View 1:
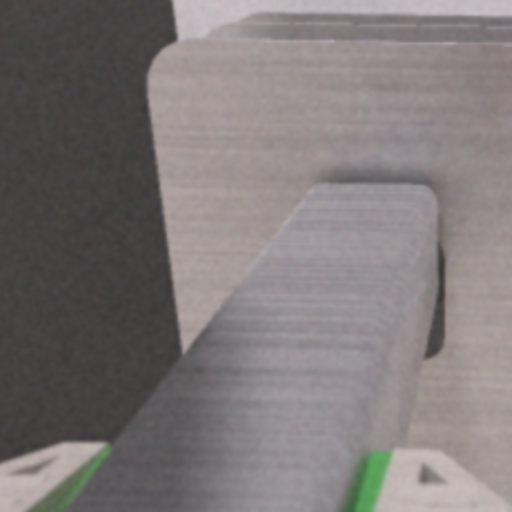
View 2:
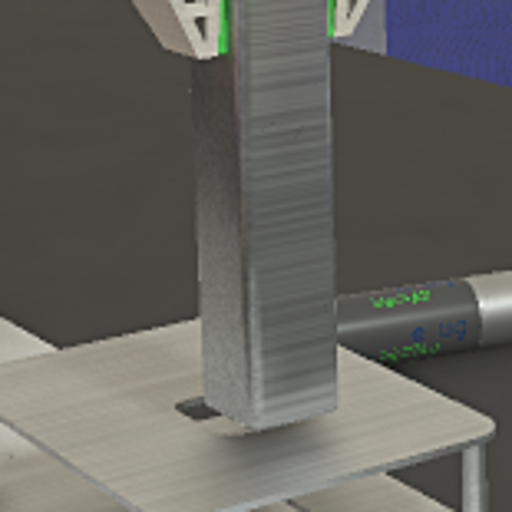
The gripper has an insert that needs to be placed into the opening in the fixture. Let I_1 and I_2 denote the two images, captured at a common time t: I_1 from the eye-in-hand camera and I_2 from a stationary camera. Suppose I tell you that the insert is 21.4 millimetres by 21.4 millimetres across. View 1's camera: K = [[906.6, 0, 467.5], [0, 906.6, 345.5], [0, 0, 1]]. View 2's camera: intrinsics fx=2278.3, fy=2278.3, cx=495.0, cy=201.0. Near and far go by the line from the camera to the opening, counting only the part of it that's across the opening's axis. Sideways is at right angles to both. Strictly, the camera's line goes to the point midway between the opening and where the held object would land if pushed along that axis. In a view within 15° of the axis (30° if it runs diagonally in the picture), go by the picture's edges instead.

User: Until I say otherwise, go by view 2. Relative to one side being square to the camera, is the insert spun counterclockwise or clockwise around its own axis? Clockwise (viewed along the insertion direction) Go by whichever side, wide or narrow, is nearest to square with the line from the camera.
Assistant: Counterclockwise
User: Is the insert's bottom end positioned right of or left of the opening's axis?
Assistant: Right
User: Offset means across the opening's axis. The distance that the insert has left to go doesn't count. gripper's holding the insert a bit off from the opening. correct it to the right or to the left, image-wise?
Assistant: to the left
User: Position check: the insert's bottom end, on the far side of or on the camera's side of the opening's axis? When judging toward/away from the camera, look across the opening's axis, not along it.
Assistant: Camera's side
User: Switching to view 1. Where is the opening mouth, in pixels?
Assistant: (376, 297)
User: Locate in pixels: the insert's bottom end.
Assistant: (374, 244)
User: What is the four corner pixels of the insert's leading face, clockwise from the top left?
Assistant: (312, 186), (431, 188), (433, 299), (320, 297)
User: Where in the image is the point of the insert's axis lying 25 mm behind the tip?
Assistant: (349, 301)
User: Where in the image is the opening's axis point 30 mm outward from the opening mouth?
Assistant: (348, 374)
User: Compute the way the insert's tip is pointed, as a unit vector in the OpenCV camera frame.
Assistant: [0.05, -0.42, 0.90]
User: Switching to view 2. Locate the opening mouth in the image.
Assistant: (247, 408)
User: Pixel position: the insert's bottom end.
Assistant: (271, 407)
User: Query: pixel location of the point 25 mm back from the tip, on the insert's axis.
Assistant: (267, 289)
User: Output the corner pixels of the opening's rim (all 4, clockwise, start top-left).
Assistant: (166, 404), (268, 379), (328, 411), (224, 438)
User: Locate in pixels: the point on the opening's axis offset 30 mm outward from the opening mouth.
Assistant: (240, 269)
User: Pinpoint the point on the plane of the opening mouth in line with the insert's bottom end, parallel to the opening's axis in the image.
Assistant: (272, 423)
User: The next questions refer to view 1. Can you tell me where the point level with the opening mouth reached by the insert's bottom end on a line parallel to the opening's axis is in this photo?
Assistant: (377, 237)
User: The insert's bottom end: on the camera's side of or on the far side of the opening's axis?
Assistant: Camera's side
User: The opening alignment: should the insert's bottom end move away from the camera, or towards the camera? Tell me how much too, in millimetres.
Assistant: Away, 10.5 mm
